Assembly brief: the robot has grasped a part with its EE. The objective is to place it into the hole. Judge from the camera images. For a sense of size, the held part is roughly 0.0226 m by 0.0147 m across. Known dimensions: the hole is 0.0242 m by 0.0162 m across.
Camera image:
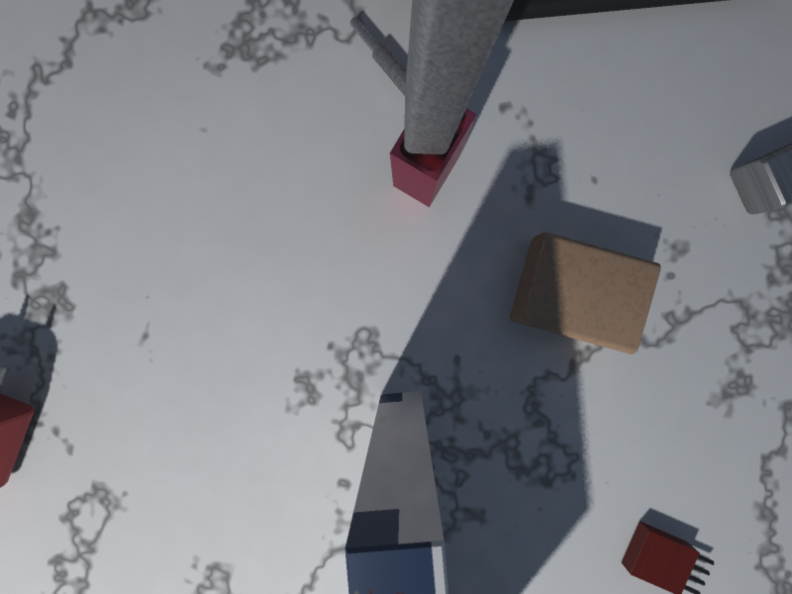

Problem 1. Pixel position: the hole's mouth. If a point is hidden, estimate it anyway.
[433, 133]
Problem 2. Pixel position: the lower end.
[426, 119]
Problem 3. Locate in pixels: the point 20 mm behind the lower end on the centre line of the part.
[435, 80]
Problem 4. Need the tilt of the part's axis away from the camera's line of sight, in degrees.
28
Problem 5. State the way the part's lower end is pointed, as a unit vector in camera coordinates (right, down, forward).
[-0.04, -0.03, 1.00]
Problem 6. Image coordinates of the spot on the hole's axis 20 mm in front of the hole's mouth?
[439, 97]
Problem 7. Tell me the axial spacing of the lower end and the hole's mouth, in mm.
7.1
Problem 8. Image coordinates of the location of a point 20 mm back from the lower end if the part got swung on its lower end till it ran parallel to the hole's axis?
[432, 77]
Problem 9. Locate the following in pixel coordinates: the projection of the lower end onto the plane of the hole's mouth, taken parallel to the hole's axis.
[425, 131]
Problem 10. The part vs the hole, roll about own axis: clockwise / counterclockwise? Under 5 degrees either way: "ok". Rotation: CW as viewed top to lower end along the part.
counterclockwise
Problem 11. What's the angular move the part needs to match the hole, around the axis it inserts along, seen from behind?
30 degrees clockwise
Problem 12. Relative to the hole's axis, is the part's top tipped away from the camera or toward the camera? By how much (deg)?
1 degree toward
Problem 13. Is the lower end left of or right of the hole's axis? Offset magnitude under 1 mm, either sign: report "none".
left
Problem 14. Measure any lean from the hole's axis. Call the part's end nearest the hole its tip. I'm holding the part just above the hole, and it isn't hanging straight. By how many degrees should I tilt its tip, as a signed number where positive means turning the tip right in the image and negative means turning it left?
3°
